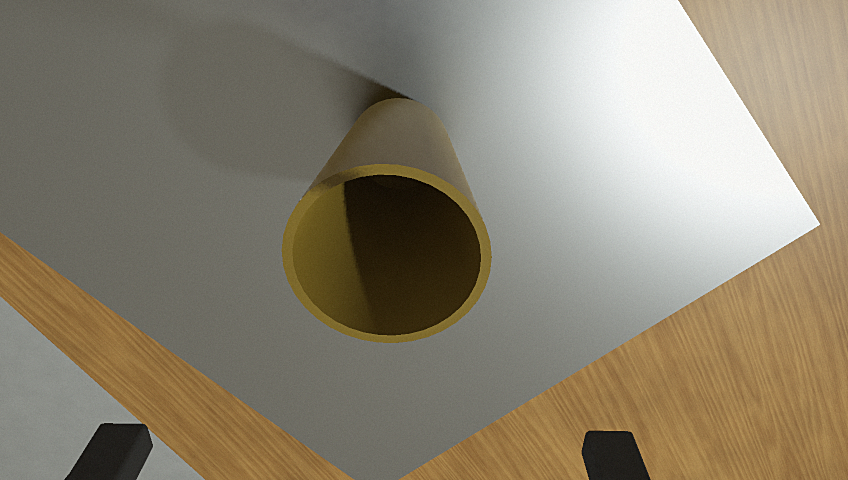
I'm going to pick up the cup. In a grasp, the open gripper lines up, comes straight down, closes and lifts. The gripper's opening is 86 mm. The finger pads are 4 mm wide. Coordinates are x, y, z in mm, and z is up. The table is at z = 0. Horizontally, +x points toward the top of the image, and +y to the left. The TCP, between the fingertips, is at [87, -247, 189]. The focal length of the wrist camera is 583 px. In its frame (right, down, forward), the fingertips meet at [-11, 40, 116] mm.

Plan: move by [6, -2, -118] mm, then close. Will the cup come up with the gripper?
Yes

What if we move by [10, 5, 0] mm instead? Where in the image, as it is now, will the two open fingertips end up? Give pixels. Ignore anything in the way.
[113, 395] and [564, 402]

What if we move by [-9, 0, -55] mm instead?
[236, 307] and [534, 312]

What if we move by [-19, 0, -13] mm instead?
[193, 448] and [558, 454]

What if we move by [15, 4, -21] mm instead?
[158, 310] and [551, 316]

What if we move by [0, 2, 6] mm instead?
[128, 461] and [581, 468]
